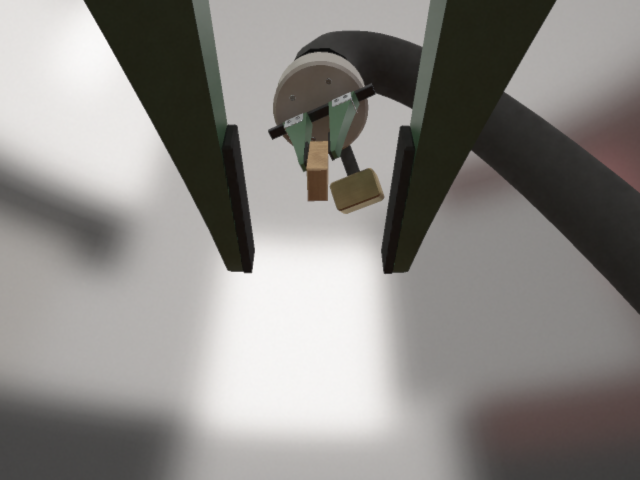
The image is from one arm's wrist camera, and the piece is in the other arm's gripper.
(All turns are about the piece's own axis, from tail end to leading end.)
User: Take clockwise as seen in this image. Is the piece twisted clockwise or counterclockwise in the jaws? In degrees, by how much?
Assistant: clockwise, 23 degrees
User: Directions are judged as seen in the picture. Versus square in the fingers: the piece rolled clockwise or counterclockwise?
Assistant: clockwise
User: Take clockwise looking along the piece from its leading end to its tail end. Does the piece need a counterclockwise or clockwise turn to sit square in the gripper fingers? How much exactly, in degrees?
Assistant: counterclockwise, 23 degrees
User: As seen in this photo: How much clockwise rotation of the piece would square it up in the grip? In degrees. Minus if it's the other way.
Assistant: -23
